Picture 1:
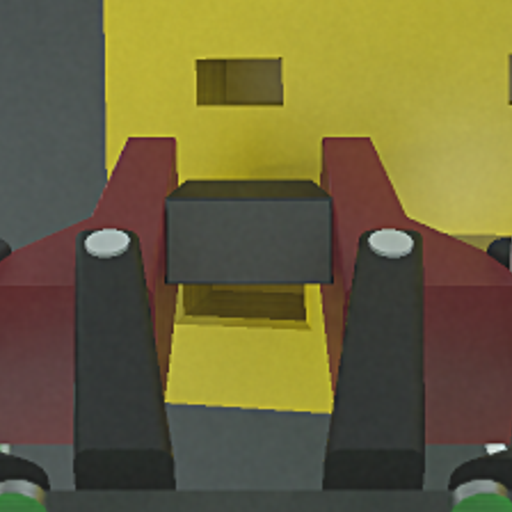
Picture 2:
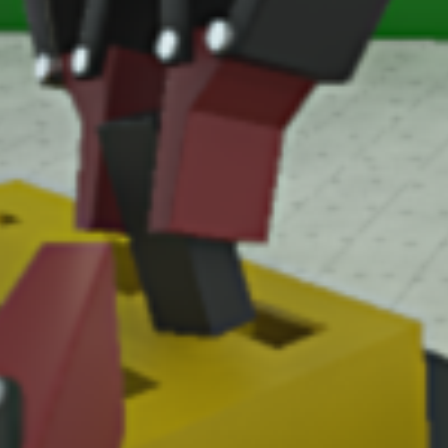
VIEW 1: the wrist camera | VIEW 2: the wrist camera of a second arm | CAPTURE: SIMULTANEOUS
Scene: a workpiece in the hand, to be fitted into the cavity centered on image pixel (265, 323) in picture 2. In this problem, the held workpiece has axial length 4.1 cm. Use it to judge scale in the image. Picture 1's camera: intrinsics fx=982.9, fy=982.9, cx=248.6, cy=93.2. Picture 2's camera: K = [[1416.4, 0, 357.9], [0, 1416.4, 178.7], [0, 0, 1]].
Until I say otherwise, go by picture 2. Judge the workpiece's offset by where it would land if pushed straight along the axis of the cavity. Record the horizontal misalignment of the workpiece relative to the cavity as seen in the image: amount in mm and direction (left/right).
11 mm left

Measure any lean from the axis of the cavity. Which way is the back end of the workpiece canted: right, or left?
It's canted left.

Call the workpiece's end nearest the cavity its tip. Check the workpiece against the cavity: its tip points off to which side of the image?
Right

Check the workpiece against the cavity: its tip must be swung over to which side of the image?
Left

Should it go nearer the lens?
No

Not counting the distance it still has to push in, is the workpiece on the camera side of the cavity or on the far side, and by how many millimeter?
On the camera side, 6 mm.

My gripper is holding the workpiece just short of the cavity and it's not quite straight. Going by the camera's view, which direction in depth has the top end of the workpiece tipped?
Away from the camera

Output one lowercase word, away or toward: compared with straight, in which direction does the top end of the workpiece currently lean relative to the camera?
away

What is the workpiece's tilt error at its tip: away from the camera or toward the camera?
The tip is off by 8° toward the camera.
